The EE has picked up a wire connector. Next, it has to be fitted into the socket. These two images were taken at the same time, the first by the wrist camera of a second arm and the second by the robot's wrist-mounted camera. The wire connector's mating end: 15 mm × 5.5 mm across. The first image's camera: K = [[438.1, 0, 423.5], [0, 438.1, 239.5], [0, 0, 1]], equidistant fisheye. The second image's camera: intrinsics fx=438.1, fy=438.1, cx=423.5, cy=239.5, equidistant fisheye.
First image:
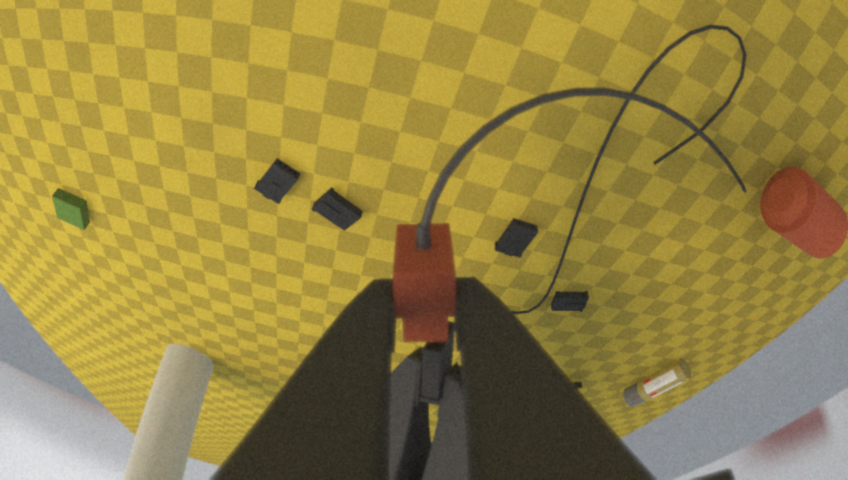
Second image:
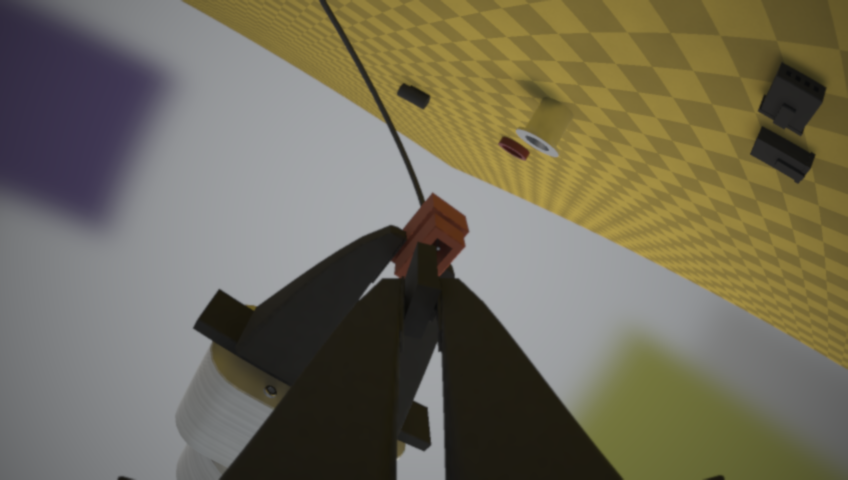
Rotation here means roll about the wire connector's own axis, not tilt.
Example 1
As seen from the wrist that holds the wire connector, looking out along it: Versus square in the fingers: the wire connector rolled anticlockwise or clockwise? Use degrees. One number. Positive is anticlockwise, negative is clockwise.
-17

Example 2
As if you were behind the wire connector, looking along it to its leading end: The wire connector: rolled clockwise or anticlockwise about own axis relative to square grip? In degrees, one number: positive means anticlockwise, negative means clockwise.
-17

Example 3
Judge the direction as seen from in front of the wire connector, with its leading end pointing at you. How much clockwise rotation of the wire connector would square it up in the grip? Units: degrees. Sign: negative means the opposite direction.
17
